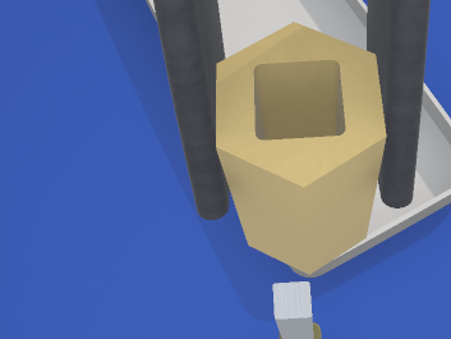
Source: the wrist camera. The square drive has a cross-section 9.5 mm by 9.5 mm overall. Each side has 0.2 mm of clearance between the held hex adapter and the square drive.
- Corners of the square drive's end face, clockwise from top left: (272, 283), (309, 281), (312, 317), (274, 319)
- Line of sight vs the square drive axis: 13°
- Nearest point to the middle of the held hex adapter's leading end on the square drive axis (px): (275, 211)
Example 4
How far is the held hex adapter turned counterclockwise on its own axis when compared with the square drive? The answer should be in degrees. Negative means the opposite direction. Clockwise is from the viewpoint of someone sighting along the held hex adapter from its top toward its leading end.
0
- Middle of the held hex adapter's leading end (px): (305, 210)
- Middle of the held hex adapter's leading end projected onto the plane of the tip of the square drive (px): (311, 299)
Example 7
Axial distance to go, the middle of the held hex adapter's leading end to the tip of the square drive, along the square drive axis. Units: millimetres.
Unclear when looking along the axis: roughly 51 to 69 mm. A look from the side would help.
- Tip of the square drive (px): (292, 300)
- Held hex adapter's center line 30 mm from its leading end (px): (299, 122)
